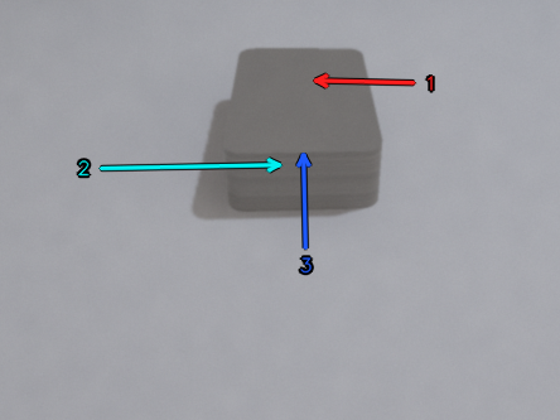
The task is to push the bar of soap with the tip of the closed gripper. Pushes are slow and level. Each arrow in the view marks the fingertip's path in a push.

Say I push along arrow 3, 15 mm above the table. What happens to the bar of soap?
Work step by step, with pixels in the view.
The push goes from (305, 247) to (303, 155).
In the view, it goes mostly up.
The center of mass is at (302, 119). Projected to the push's height, it's at (302, 111).
The push's line passes through the center of mass.
Pushing up, through the center of mass, slides it with almost no turn.
Answer: It slides along with almost no turn.
